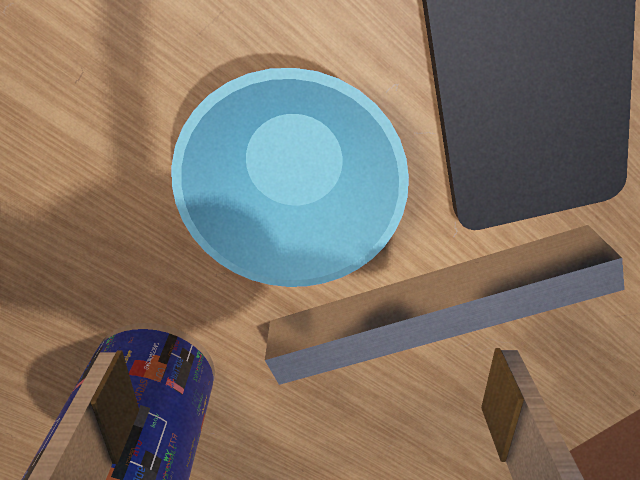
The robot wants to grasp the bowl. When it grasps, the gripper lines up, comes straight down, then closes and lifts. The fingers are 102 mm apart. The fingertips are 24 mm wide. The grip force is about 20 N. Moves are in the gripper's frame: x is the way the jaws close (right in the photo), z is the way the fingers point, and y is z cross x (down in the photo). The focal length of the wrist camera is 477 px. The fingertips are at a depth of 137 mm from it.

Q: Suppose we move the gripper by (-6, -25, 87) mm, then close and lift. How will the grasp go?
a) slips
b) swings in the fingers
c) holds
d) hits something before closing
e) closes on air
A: c

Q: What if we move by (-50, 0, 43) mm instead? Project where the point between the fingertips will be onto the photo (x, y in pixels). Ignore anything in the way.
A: (175, 292)

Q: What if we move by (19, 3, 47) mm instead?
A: (362, 290)

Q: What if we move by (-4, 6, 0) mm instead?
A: (295, 395)

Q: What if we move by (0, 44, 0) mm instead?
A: (311, 474)

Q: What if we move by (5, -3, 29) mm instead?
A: (324, 308)

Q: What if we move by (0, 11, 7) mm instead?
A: (310, 387)
